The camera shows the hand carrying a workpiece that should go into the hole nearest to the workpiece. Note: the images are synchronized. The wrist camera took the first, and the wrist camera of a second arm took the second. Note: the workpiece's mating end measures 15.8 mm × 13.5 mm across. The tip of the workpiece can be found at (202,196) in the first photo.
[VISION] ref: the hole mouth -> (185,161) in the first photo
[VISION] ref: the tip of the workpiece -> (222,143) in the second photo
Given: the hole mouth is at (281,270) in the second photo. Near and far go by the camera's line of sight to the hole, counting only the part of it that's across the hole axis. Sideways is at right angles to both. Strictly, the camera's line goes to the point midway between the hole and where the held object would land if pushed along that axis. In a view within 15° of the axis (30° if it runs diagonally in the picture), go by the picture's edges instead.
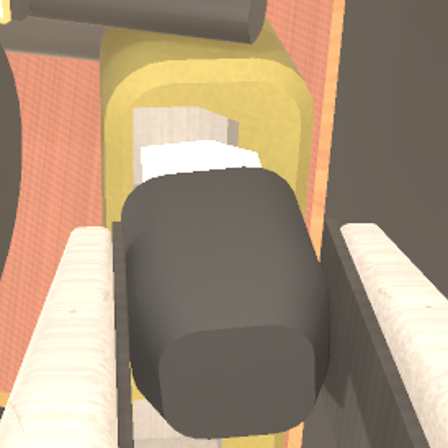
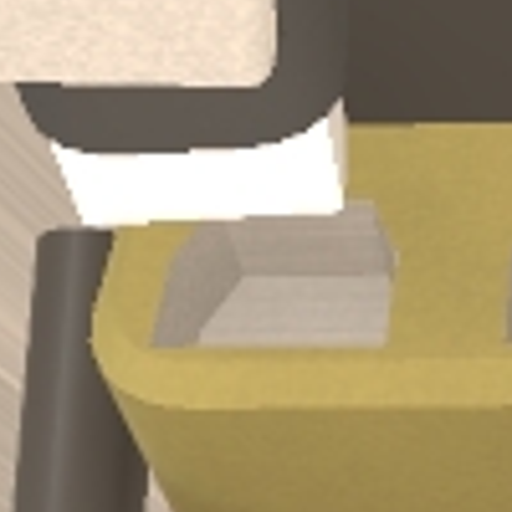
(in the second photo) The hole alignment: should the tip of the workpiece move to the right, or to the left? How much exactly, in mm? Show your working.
Tip at (222,143), hole at (281,270)
Gap along the axis ≈ 11.5 mm
Pushed straight in, it lands at (262,263)
Its miss has a component of 16.2 px to the left
Scale that way ≈ 14.39 px/mm
Offset = 16.2 / 14.39 = 1.1 mm
So: right, 1.1 mm
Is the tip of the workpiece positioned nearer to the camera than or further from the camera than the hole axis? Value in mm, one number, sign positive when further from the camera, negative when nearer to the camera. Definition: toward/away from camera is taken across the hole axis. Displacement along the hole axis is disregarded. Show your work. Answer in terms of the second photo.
The second photo: tip at (222,143), hole at (281,270)
The first photo: tip at (202,196), hole at (185,161)
Let g be the gap along the axis, d the offset away from the second photo's camera, and s the offset to the right in the second photo
s ≈ -1.1 mm
In the second photo it looks 8.9 mm out along the axis: 0.7 g + 0.72 d + 0.01 s = 8.9
In the first photo it looks 1.0 mm across the axis (right is positive): 0.99 d + 0.14 s = 1.0
Solving: g = 11.5 mm, d = 1.2 mm
So: 1.2
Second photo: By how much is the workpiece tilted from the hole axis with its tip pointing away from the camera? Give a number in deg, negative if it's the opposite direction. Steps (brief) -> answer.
If it were straight, the workpiece would be seen about 49° from end-on
It's seen about 47° from end-on
Its tail end leans 49 - 47 = 2° nearer to the camera, so its tip points further from the camera
So: 2
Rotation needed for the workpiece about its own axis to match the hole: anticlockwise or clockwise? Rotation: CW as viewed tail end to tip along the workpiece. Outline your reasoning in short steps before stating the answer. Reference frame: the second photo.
Across its tip, its midline runs from (98,150) to (345,137)
Matched to the hole, that would run from (100,141) to (344,146)
So it's rolled about 6° anticlockwise
So: clockwise
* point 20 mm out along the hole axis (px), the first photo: (205,246)
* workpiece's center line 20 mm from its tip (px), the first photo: (222,305)
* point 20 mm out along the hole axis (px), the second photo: (211,47)
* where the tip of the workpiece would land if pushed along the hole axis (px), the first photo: (190,151)
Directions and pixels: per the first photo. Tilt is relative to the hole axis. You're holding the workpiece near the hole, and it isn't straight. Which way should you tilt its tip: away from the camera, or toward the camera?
away
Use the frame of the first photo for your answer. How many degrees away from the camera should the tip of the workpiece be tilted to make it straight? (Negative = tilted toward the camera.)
2°
